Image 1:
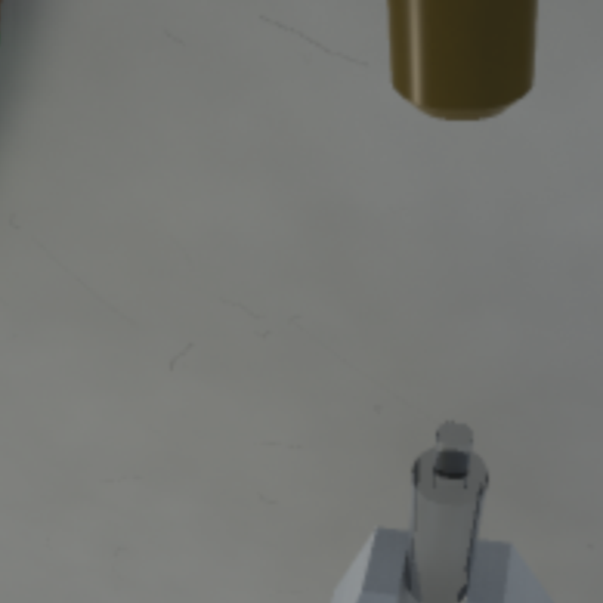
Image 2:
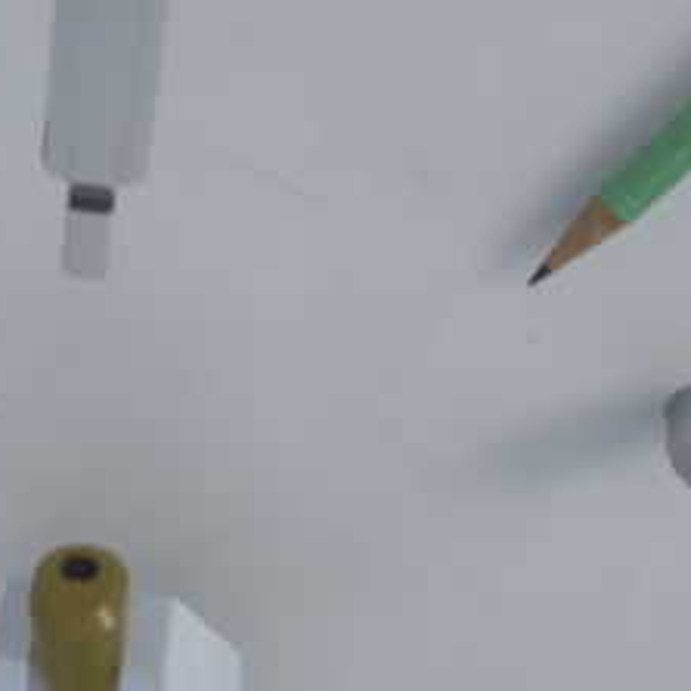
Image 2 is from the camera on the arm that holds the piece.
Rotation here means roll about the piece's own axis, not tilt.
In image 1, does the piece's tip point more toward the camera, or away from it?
Toward

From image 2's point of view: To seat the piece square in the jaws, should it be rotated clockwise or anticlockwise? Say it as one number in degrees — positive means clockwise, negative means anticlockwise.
-3.5
